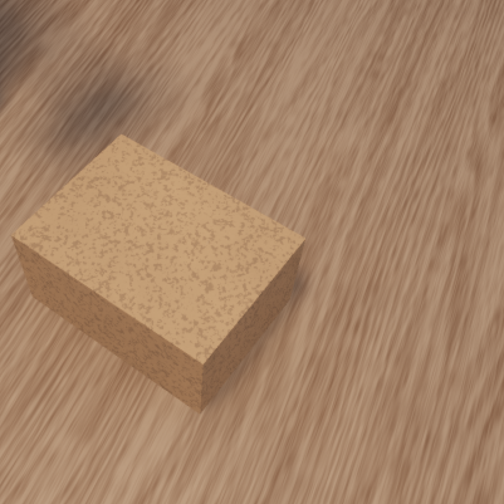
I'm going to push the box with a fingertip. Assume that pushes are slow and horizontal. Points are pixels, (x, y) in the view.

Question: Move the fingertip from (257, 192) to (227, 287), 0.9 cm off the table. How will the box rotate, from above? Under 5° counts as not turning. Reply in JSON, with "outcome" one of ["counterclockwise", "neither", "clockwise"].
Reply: {"outcome": "clockwise"}
